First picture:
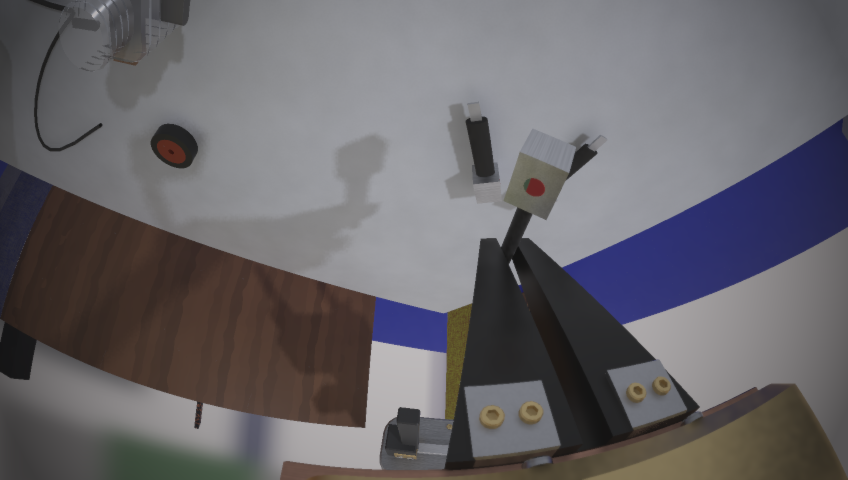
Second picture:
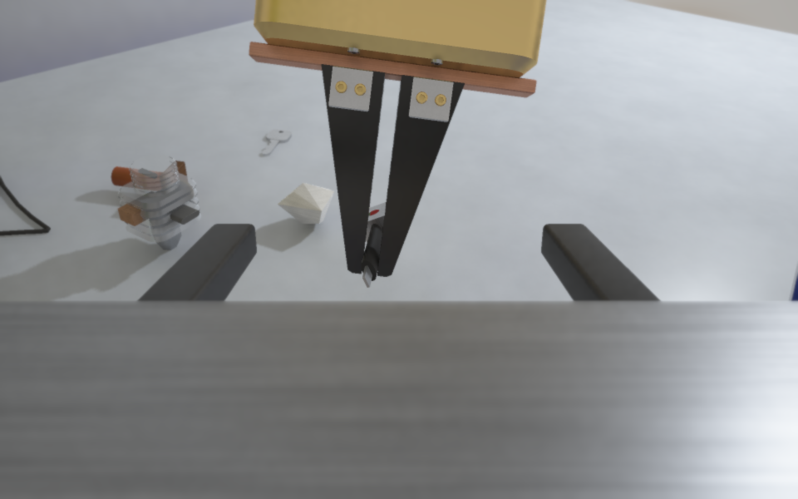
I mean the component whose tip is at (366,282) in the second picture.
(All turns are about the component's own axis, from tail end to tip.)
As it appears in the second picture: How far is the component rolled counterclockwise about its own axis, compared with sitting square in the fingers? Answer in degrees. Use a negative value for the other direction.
+30
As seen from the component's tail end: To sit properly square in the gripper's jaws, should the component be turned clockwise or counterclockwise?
Counterclockwise
